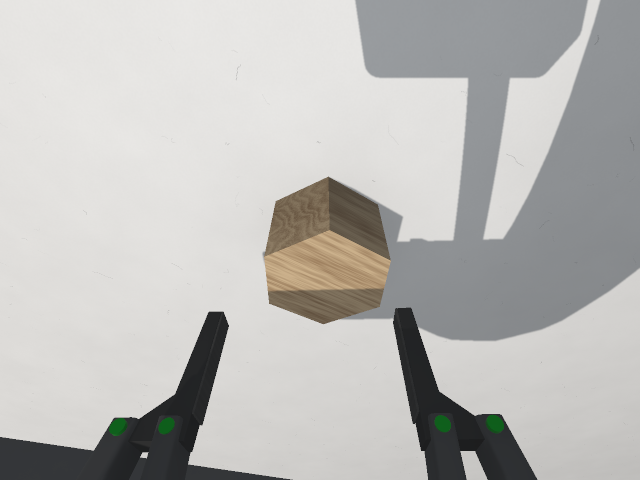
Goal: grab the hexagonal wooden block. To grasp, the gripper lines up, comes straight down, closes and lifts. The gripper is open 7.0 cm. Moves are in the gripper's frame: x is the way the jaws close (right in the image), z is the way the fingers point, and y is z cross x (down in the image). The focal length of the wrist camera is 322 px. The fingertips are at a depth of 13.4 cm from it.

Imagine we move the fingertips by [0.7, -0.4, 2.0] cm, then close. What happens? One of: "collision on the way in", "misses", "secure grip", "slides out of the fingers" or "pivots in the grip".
secure grip

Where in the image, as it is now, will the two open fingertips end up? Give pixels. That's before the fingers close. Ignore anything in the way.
[250, 277] and [403, 273]

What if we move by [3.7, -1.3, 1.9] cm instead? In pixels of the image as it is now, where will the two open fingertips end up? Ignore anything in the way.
[314, 263] and [477, 259]

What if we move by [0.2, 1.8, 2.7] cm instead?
[249, 297] and [385, 294]

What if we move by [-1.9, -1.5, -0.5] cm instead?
[165, 306] and [350, 303]
